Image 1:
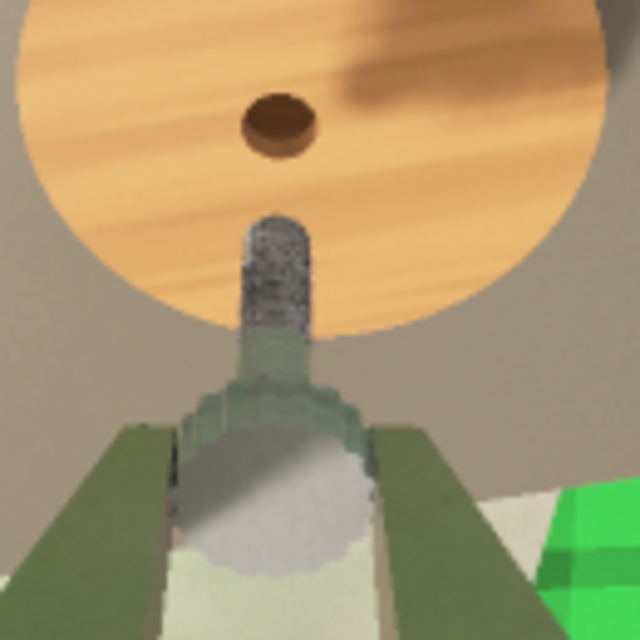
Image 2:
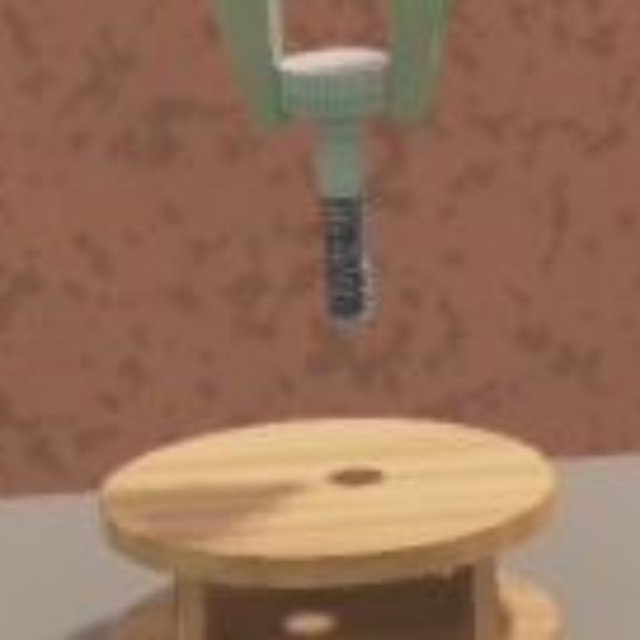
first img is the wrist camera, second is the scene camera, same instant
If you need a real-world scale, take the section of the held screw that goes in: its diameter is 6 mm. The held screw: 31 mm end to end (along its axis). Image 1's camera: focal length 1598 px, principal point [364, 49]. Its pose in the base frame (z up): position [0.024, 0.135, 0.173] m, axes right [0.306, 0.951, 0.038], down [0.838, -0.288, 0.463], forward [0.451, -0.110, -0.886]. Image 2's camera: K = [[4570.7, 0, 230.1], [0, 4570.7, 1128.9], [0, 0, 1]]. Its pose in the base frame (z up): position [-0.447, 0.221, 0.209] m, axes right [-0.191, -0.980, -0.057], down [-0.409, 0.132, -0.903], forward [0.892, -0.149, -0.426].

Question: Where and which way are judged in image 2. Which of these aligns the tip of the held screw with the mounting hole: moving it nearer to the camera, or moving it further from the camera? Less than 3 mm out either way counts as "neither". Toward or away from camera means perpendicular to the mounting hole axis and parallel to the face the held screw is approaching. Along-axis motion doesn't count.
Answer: neither
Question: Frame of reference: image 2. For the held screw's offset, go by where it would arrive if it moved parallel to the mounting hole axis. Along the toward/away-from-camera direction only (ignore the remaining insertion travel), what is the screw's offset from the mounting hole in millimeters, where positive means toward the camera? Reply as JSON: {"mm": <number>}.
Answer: {"mm": 0.9}
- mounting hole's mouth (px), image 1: [279, 126]
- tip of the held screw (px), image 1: [277, 241]
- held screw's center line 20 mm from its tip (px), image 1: [274, 393]
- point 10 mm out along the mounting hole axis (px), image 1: [278, 181]
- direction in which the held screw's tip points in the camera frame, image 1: [-0.04, -0.46, 0.88]
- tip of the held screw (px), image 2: [347, 315]
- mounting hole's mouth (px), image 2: [355, 477]
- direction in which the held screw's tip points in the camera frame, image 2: [0.06, 0.90, 0.42]
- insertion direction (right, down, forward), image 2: [0.06, 0.90, 0.43]
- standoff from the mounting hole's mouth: 21.1 mm
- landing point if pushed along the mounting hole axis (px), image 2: [354, 479]
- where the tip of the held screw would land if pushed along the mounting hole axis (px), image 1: [279, 119]
